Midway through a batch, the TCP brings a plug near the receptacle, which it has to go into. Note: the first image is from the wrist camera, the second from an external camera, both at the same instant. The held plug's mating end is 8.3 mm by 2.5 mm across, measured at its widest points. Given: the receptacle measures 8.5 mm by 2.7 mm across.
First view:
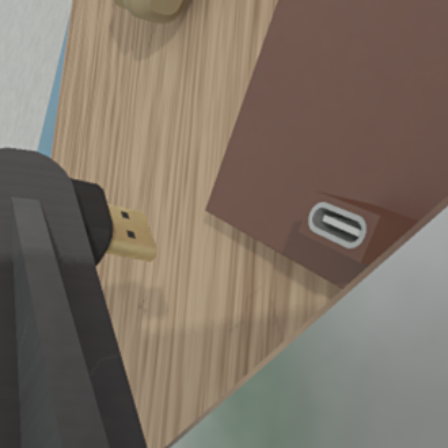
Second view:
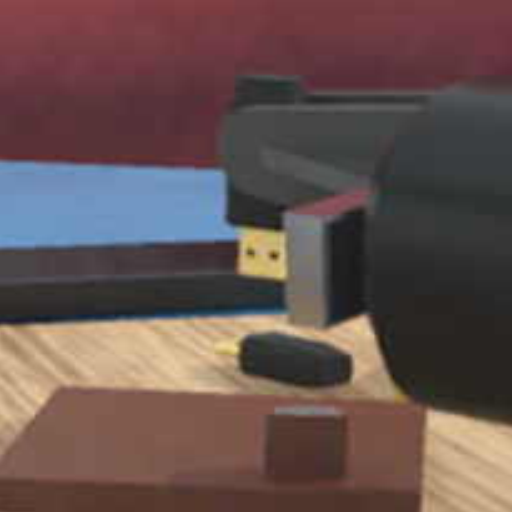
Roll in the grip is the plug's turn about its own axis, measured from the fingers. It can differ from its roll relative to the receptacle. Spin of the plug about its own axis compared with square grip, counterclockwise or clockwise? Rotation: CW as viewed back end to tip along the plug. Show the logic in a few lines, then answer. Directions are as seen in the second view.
Across its tip, its midline runs from (240, 273) to (292, 280)
Square in the fingers, that would run from (243, 272) to (289, 280)
So it's rolled about 9° counterclockwise
Answer: Counterclockwise
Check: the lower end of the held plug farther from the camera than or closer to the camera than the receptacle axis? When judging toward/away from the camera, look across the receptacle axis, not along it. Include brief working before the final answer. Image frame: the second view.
The second view: tip at (266, 276), receptacle at (308, 411)
The first view: tip at (147, 236), receptacle at (336, 224)
Let g be the gap along the axis, d the offset away from the second view's camera, and s the offset to the right in the second view
s ≈ -6.3 mm
In the second view it looks 18.4 mm out along the axis: 0.97 g + 0.23 d = 18.4
In the first view it looks 6.7 mm across the axis (down is positive): -1.0 d + 0.07 s = 6.7
Solving: g = 20.7 mm, d = -7.1 mm
Answer: Closer
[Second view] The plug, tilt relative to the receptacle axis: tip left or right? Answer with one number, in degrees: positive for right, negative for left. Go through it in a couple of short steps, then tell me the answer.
Tip at (266, 276)
20 mm back along its center line: (269, 131)
If it were straight, that would be at (269, 131)
The difference has a component of 0.0 px left
At about 7.44 px/mm, that's 0.0 / 7.44 = 0.0 mm
Its back end leans asin(0.0 / 20) = 0° that way
Answer: 0
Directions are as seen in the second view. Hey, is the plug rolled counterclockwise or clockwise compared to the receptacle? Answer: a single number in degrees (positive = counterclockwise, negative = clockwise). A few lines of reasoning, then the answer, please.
Across its tip, its midline runs from (240, 273) to (292, 280)
Matched to the receptacle, that would run from (236, 275) to (295, 278)
So it's rolled about 25° clockwise
Answer: -25
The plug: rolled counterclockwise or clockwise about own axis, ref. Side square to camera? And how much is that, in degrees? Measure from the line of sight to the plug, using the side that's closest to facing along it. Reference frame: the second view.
Clockwise, 30 degrees
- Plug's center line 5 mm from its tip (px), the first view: (111, 229)
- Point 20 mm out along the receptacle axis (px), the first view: (191, 192)
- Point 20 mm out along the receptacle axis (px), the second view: (311, 274)
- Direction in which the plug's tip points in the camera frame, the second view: [-0.06, 0.96, 0.26]
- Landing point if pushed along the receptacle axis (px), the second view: (263, 421)
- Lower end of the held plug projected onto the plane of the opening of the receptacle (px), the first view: (285, 264)
